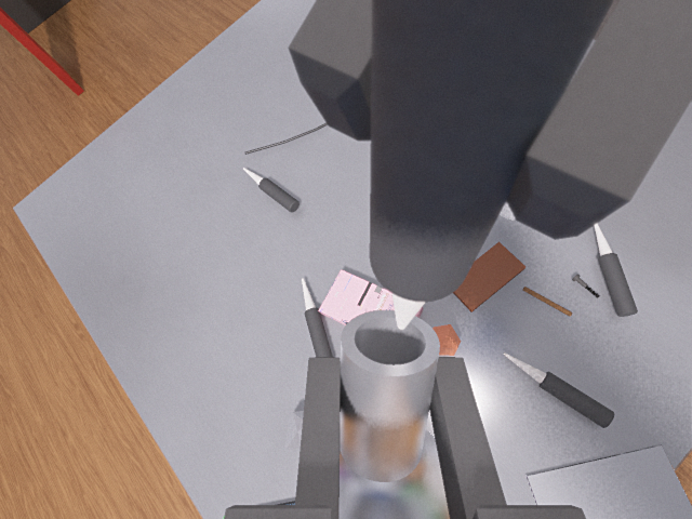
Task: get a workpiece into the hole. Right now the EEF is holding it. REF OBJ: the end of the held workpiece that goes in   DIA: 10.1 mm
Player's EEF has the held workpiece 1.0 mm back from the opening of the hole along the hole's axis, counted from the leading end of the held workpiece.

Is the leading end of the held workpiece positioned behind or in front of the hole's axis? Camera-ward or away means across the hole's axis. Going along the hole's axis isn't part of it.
behind
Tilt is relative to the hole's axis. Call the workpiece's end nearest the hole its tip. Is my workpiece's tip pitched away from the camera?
Yes.
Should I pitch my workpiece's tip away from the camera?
No.
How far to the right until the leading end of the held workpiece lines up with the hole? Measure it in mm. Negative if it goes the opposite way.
-2.3
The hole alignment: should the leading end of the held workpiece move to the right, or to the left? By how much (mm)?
left, 2.3 mm
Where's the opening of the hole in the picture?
(389, 339)
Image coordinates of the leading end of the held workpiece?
(401, 325)
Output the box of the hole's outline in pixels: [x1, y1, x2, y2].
[354, 317, 425, 365]
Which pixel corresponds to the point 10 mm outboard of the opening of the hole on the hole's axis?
(393, 303)
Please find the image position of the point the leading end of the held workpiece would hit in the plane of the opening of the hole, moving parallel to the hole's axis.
(401, 328)
